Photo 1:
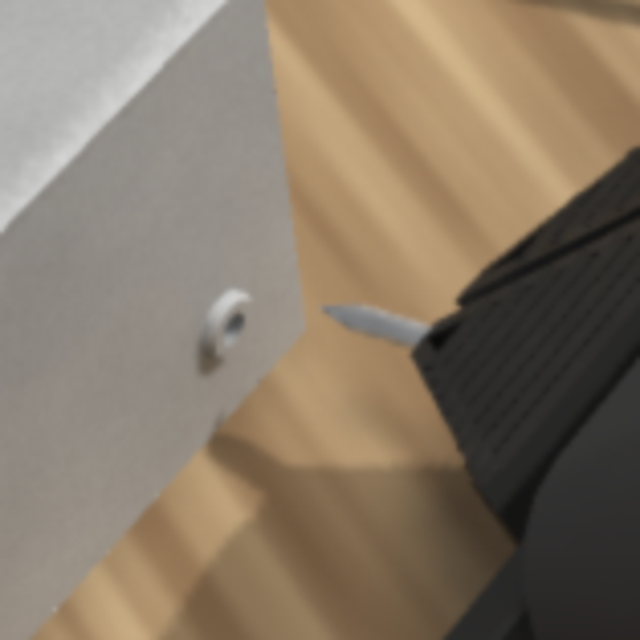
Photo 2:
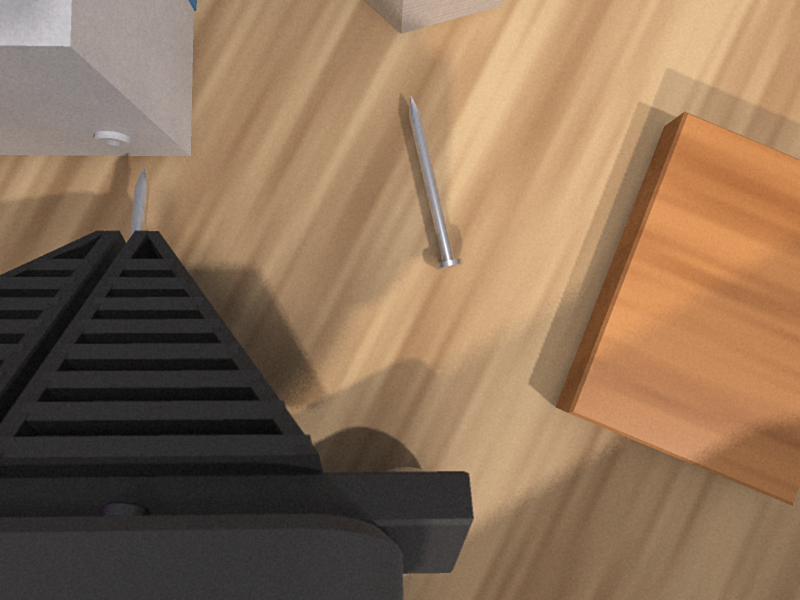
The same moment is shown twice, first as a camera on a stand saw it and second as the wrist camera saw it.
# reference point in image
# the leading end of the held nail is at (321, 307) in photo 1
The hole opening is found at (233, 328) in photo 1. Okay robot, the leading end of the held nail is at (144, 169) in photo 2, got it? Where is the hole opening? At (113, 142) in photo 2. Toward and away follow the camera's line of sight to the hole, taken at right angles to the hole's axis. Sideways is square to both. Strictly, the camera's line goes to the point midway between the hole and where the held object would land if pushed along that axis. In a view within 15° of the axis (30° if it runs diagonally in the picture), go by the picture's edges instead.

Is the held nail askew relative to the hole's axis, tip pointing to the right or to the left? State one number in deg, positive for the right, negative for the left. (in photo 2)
4
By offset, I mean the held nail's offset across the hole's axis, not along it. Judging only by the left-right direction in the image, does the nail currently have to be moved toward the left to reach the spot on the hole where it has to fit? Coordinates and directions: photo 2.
Yes
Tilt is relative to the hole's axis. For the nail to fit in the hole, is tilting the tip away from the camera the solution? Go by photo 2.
No
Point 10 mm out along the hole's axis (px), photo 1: (332, 374)
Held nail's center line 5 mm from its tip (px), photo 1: (369, 322)
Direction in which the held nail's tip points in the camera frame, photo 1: [-0.83, -0.20, 0.53]
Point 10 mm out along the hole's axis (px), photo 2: (111, 196)
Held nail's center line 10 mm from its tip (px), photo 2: (139, 219)
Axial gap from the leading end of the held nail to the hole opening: 4.8 mm
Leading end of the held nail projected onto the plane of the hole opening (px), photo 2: (144, 143)
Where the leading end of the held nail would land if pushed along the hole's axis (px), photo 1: (273, 285)
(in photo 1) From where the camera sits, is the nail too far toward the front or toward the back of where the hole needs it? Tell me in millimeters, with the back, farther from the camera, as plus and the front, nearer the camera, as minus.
+3.4 mm
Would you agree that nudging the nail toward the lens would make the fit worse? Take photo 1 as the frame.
No
